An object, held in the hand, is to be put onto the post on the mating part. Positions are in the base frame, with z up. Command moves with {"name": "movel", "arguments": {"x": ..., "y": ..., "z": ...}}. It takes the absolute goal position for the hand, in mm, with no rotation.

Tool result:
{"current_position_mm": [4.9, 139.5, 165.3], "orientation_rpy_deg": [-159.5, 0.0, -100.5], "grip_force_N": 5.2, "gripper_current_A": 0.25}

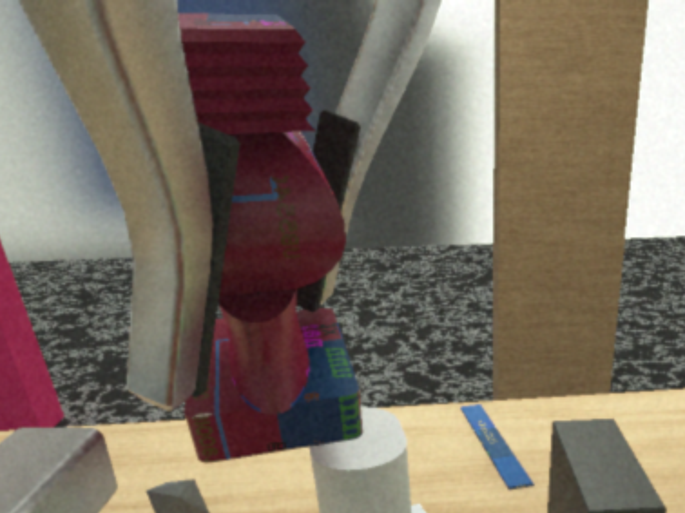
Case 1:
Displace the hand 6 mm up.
{"name": "movel", "arguments": {"x": 4.9, "y": 139.5, "z": 171.3}}
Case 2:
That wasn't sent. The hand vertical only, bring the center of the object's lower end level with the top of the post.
{"name": "movel", "arguments": {"x": 4.9, "y": 139.5, "z": 156.8}}
